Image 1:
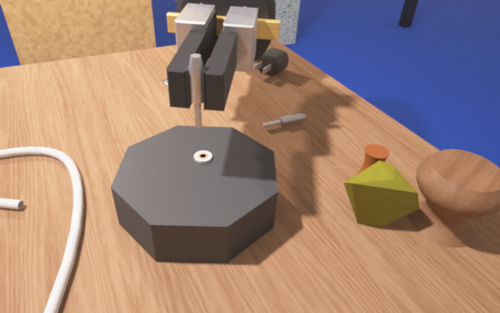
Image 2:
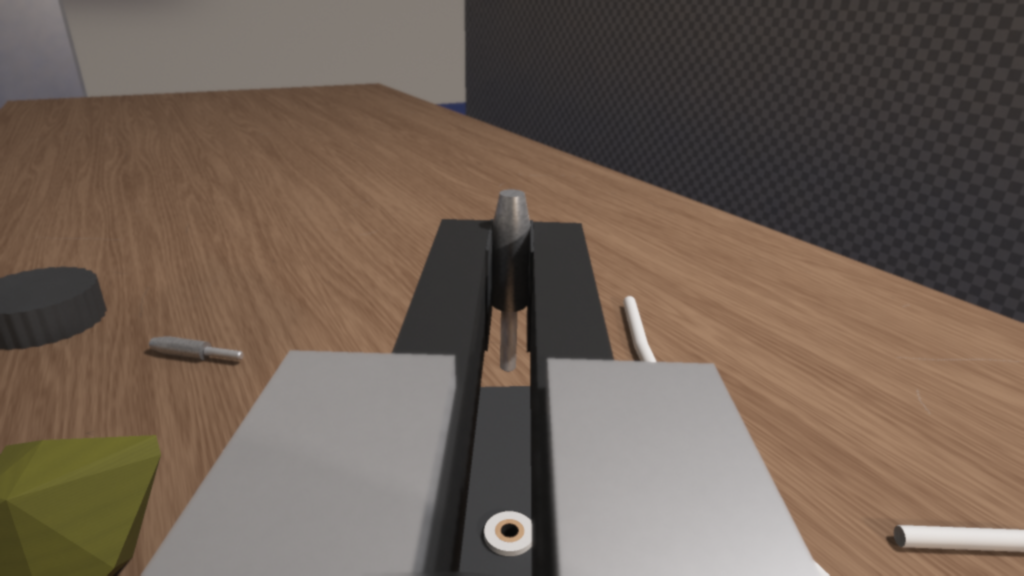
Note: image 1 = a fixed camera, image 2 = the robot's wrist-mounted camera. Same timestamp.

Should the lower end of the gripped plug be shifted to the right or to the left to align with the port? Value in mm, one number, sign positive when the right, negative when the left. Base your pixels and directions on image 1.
+2.1
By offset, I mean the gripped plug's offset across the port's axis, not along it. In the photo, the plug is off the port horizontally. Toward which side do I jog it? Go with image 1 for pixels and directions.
The right side
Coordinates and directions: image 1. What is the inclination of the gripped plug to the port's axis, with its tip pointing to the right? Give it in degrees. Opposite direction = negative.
0
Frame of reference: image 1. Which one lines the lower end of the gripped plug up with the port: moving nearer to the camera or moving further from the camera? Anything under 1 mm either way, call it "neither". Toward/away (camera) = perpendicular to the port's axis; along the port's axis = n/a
further
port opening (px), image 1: [203, 155]
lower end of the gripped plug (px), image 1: [198, 127]
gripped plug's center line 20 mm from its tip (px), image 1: [197, 97]
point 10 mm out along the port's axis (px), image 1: [202, 144]
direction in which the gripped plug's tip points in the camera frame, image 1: [-0.04, 0.80, 0.60]
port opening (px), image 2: [509, 530]
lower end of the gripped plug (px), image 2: [507, 368]
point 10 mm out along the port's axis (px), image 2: [510, 499]
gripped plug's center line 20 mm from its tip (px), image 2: [509, 296]
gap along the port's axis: 35.1 mm
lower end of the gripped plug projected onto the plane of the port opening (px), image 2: [505, 478]
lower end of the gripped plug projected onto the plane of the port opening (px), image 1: [200, 172]
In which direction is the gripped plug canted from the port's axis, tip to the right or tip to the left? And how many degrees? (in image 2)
0°
